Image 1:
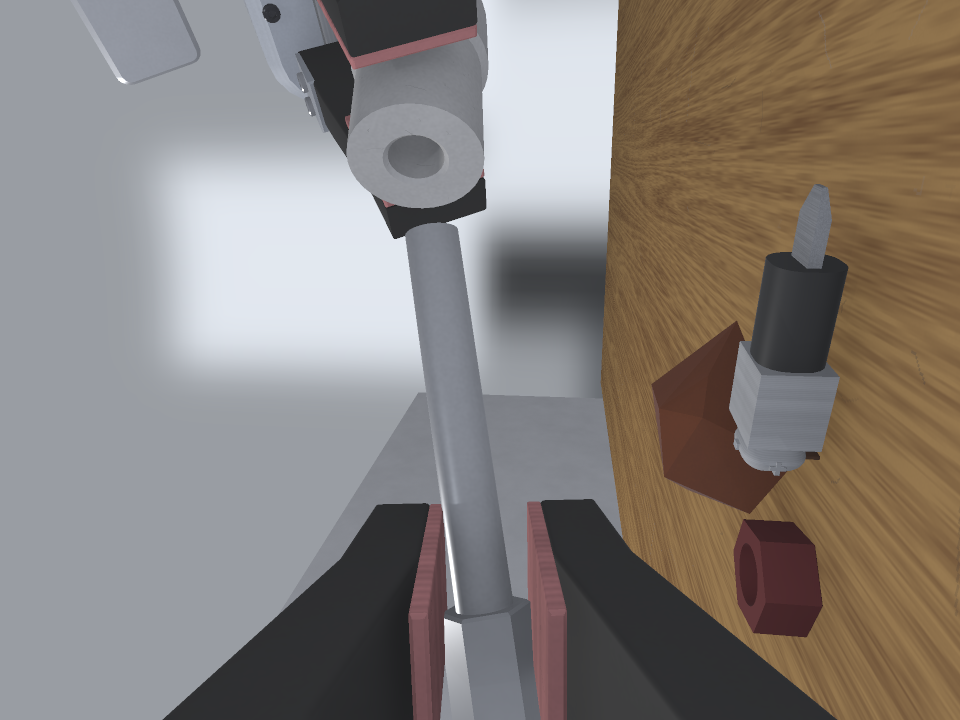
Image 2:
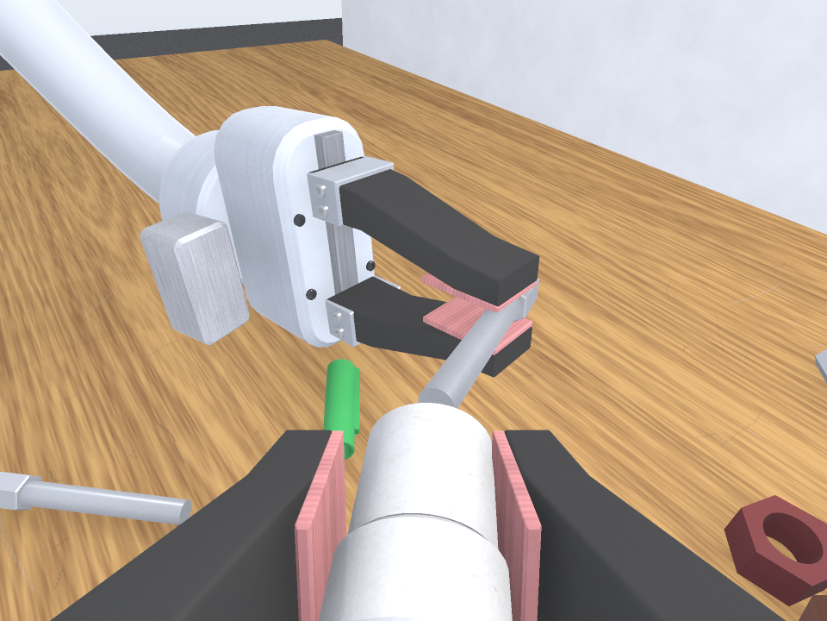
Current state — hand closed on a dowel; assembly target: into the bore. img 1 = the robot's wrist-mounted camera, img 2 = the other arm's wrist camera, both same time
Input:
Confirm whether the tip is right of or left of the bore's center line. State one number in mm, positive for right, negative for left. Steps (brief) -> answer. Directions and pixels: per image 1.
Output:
Tip at (431, 233), bore at (416, 161)
Gap along the axis ≈ 17.4 mm
Pushed straight in, it lands at (433, 162)
Its miss has a component of 17.3 px right
Scale that way ≈ 5.25 px/mm
Offset = 17.3 / 5.25 = 3.3 mm
=> 3.3

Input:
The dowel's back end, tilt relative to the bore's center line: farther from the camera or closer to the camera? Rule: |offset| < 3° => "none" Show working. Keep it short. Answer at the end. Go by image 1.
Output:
If it were straight, the dowel would be seen about 50° from end-on
It's seen about 69° from end-on
Its back end leans 69 - 50 = 19° farther from the camera, so its tip points closer to the camera
=> Farther

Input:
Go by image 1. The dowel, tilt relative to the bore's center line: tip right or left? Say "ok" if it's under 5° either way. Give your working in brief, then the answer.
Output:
Tip at (431, 233)
50 mm back along its center line: (472, 518)
If it were straight, that would be at (425, 514)
The difference has a component of 52.9 px right
At about 6.54 px/mm, that's 52.9 / 6.54 = 8.1 mm
Its back end leans asin(8.1 / 50) = 9° that way, so its tip points left
=> Left
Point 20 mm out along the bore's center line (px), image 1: (412, 243)
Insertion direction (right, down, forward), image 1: [-0.02, -0.88, 0.47]
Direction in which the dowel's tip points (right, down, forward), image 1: [-0.15, -0.98, 0.15]
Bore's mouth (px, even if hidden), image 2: (429, 450)
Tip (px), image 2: (436, 405)
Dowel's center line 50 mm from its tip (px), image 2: (495, 321)
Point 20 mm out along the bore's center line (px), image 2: (434, 387)
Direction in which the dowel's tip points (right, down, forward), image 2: [-0.41, 0.38, -0.83]
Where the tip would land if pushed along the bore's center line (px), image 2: (431, 461)

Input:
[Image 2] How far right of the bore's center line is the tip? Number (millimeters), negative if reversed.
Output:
0.6

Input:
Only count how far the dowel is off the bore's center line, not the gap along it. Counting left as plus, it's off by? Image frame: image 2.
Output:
-0.6 mm
